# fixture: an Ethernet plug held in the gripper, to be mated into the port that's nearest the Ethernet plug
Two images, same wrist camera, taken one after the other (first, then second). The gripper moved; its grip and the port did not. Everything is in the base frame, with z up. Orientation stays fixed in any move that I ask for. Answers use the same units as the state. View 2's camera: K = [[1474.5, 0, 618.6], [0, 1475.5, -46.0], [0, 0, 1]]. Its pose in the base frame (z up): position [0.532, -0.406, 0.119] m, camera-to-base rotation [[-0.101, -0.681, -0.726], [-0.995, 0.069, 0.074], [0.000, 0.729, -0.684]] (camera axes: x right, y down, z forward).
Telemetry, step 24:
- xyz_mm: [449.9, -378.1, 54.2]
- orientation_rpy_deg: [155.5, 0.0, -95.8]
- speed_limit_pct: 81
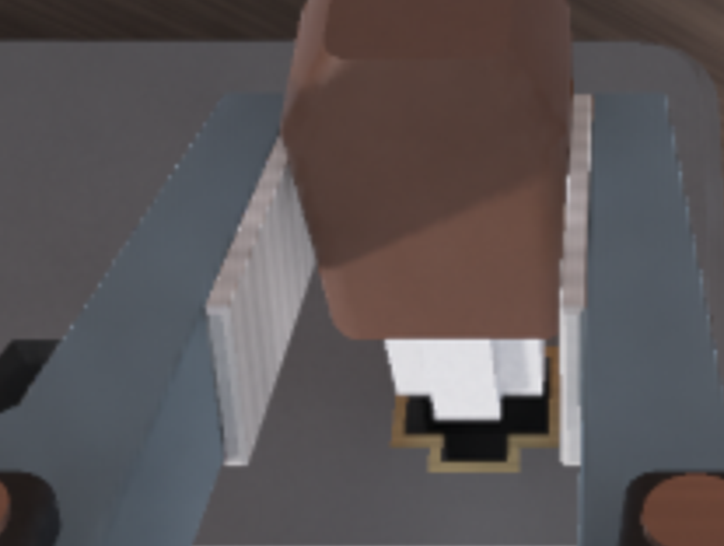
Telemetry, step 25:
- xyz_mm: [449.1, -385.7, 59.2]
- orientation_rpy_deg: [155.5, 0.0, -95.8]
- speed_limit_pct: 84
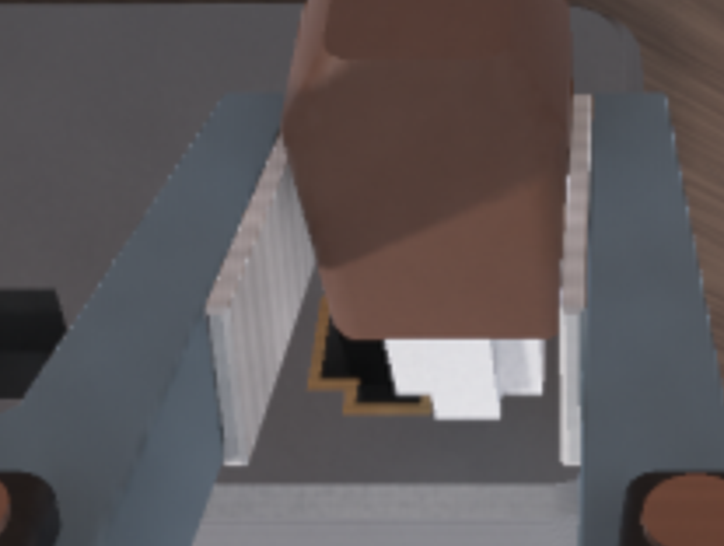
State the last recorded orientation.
[155.5, 0.0, -95.8]

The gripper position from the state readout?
[449.1, -385.7, 59.2]
